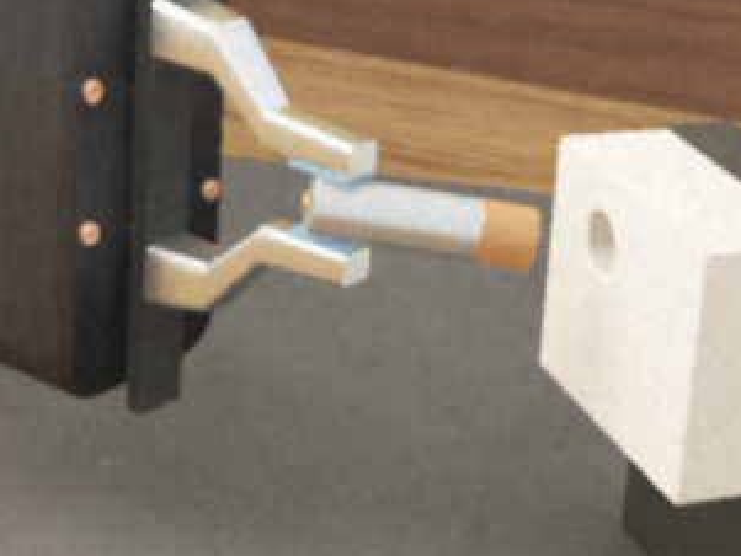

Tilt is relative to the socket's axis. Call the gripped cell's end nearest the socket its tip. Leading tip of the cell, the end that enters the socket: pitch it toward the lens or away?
Away
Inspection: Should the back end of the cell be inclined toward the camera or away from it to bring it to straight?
The back end should be inclined 11° toward the camera.
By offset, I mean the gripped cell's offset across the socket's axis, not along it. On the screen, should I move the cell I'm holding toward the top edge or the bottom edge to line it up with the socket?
bottom
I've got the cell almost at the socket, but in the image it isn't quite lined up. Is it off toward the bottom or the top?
top
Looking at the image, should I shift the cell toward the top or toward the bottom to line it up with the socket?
Shift it toward the bottom of the image.
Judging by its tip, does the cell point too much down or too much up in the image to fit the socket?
down
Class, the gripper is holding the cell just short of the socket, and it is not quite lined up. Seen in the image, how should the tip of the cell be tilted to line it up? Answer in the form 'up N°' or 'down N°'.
up 14°
